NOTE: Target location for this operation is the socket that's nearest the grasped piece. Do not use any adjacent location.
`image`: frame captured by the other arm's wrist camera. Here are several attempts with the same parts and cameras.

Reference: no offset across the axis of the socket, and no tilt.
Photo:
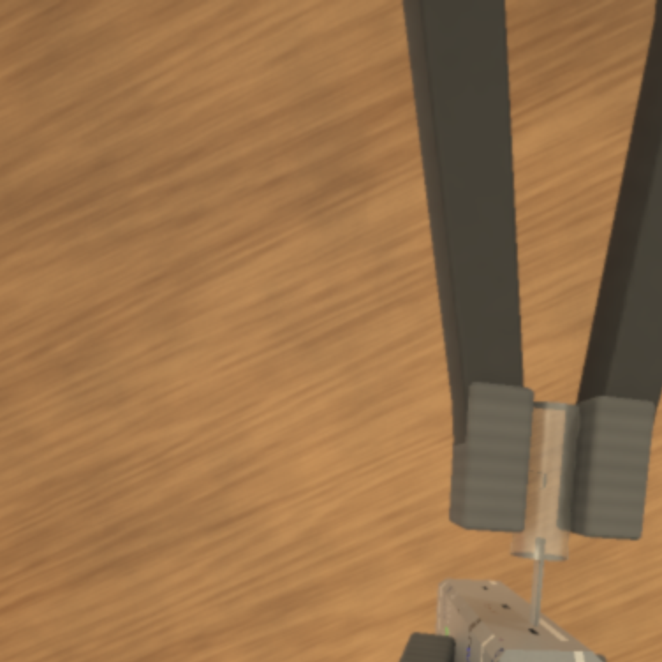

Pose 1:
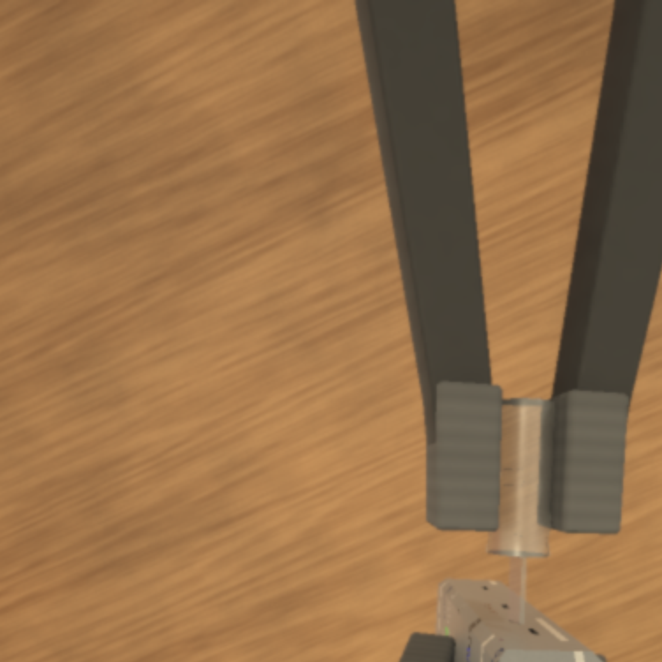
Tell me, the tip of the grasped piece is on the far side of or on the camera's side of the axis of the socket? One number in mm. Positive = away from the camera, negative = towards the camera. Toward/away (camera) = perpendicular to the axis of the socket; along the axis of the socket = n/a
-0.7

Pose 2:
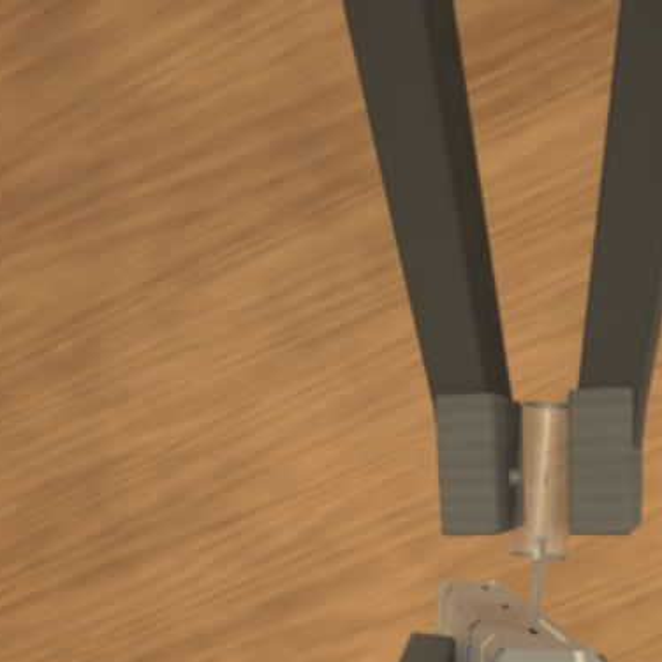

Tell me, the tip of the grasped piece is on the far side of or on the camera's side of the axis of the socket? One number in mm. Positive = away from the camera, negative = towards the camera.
0.1

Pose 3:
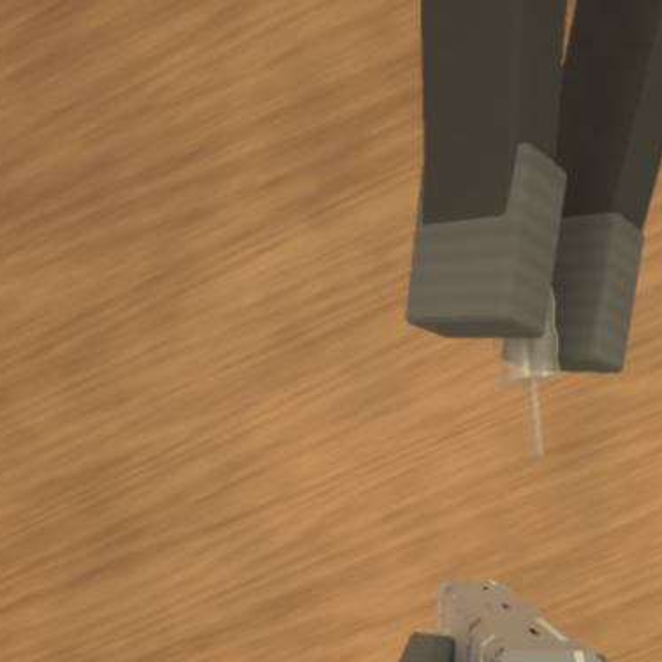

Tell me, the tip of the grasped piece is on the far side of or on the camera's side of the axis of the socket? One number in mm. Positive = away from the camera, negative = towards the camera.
-2.5

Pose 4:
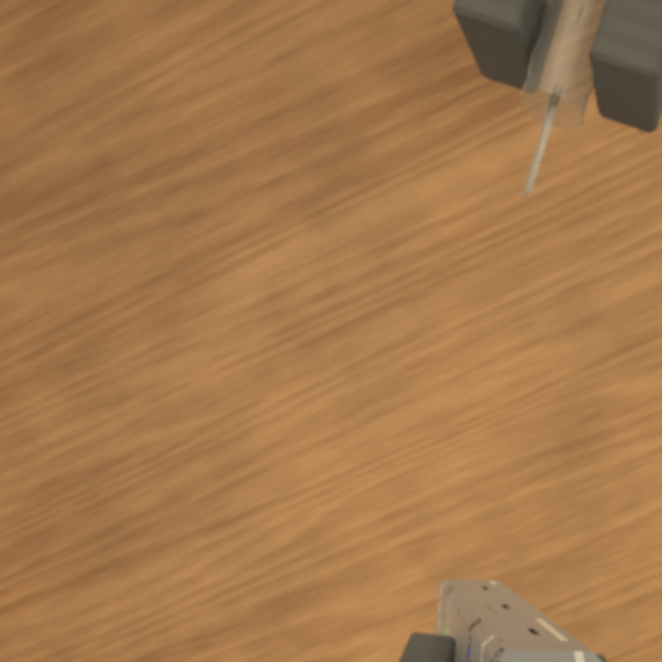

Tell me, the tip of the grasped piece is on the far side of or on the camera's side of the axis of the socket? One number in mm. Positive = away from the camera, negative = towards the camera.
-1.8
